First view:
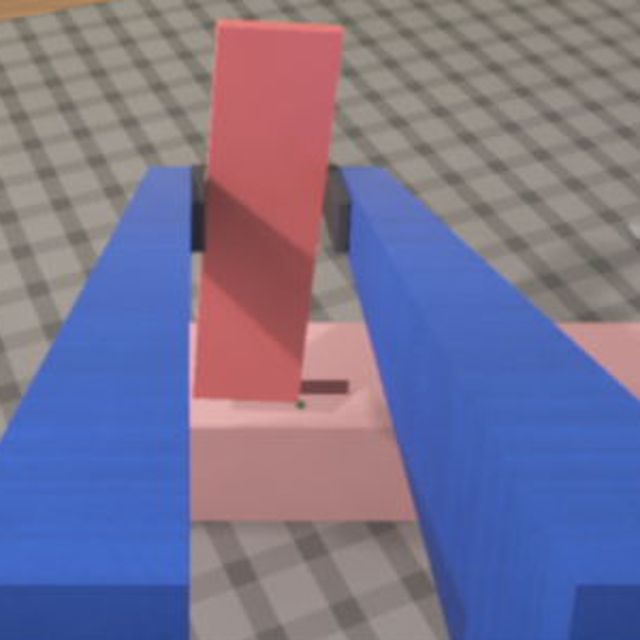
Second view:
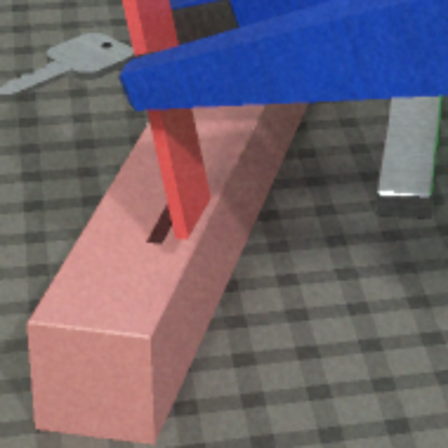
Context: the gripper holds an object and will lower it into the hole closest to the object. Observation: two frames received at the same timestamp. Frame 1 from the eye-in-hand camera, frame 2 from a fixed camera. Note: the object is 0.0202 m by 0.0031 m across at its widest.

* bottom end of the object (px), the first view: (244, 396)
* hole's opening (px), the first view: (298, 386)
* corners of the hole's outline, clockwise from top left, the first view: (246, 379), (349, 379), (351, 394), (246, 394)
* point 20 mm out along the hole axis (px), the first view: (304, 317)
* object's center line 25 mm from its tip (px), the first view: (255, 286)
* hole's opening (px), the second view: (166, 220)
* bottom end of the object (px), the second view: (194, 218)
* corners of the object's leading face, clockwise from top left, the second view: (199, 199), (211, 198), (188, 239), (176, 240)
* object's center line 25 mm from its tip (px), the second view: (173, 125)
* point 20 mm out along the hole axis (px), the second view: (163, 151)
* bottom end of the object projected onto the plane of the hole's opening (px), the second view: (194, 250)
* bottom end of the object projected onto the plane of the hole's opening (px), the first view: (243, 427)
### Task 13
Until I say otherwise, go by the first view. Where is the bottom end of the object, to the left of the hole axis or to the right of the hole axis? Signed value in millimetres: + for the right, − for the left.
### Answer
-10.4
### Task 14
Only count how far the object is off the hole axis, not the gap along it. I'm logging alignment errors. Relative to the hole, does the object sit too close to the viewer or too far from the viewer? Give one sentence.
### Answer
It sits too close to the viewer.
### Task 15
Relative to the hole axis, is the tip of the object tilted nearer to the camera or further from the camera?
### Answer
nearer
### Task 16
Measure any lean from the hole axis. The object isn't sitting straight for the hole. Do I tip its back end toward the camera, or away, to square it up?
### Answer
Toward
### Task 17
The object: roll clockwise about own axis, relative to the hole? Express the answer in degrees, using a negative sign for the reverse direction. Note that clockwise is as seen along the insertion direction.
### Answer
0
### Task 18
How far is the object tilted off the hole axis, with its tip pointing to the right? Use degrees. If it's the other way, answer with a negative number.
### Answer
-2
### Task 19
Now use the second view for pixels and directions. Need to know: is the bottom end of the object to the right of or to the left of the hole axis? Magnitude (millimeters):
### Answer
6.7 mm right
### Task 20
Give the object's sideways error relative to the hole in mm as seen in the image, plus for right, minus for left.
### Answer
+6.7 mm
